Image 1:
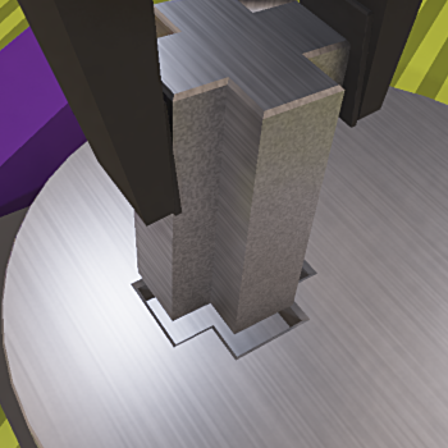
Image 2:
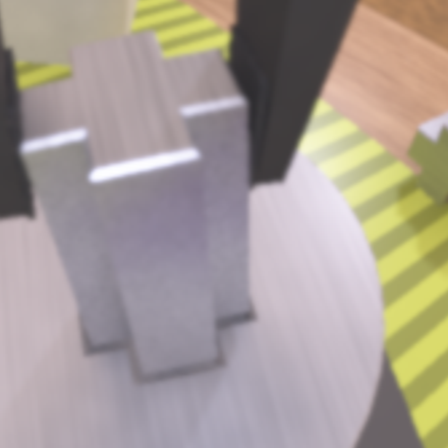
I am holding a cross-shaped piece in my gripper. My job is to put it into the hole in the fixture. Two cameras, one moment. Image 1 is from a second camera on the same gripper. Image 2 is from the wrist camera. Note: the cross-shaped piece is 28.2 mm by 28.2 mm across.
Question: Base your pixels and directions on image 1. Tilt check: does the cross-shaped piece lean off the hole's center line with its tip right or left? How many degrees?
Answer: 1° left
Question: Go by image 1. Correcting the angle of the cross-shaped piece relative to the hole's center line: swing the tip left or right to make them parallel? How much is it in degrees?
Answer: 1° right
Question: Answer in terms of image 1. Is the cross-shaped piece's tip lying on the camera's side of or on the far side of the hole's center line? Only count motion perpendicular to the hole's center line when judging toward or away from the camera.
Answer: Far side
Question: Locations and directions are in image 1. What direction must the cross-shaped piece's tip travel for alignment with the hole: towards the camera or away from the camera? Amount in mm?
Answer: 0.9 mm towards
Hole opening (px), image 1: (225, 278)
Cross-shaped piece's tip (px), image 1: (221, 267)
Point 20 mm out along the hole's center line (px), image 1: (230, 204)
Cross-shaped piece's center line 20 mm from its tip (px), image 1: (228, 190)
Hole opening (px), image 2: (163, 302)
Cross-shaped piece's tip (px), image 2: (164, 301)
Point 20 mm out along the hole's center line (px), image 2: (152, 230)
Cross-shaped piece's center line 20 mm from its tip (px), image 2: (151, 228)
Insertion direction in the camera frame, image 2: [0.12, 0.58, 0.80]
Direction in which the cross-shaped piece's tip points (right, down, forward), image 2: [0.14, 0.58, 0.80]
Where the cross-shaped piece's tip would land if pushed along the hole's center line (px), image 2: (165, 307)
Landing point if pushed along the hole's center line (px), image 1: (220, 274)
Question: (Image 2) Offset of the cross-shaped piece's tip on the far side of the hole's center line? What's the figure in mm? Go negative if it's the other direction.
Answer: -1.2
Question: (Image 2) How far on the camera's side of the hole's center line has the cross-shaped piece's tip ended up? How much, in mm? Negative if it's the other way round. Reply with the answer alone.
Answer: +1.2
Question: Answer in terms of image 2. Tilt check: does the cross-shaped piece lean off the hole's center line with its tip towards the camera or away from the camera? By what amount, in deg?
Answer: 0°
